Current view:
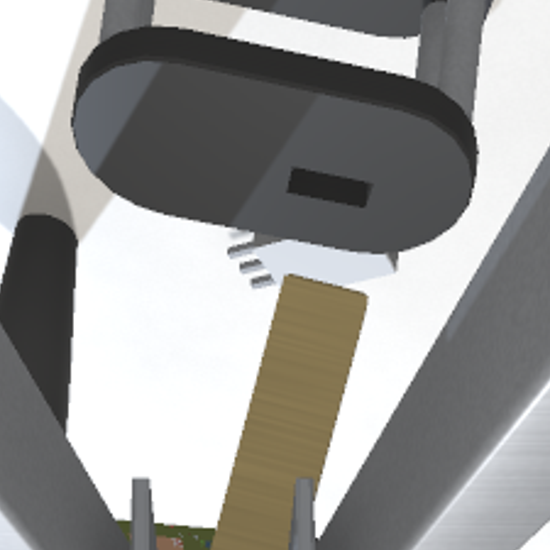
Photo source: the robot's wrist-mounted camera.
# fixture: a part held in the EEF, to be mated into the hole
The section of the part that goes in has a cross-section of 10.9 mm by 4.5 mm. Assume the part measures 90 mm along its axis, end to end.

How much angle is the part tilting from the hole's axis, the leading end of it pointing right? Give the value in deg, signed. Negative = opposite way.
8
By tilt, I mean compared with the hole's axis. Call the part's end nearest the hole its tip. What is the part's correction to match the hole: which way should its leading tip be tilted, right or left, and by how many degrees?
Left, 8 degrees
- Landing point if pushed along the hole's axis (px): (346, 130)
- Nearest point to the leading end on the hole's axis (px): (310, 336)
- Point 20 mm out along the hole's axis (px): (312, 322)
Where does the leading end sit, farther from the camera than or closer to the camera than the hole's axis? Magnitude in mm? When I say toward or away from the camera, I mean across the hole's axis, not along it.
Closer, 10.2 mm
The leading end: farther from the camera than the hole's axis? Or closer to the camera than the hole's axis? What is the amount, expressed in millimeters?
Closer, 10.2 mm
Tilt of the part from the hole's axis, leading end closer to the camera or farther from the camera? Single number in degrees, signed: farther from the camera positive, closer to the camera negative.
-9
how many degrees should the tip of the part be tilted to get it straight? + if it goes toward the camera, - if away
-9°
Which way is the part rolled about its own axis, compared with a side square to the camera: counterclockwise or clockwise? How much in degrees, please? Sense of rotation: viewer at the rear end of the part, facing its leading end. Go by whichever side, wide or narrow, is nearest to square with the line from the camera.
Counterclockwise, 4°
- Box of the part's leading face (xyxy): [291, 273, 363, 303]
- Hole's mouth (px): (329, 187)
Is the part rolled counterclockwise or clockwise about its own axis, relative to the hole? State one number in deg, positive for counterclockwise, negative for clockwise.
7
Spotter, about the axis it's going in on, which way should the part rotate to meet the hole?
Clockwise
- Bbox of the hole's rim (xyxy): [286, 166, 373, 208]
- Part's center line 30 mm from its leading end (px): (264, 521)
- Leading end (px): (327, 288)
